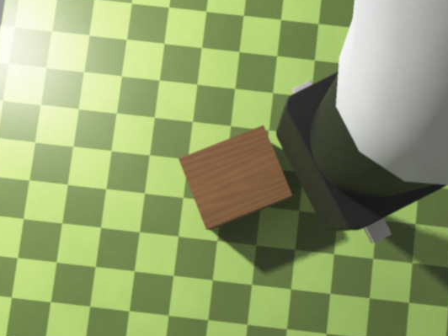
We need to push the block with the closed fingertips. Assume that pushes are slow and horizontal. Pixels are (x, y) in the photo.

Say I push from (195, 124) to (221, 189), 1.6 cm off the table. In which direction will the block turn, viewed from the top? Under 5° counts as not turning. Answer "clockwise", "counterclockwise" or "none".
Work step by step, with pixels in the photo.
In the photo, it goes mostly down.
The center of mass is at (235, 180).
The push's line passes left of the center of mass.
Pushing down, left of the center of mass, turns it counterclockwise.
Answer: counterclockwise
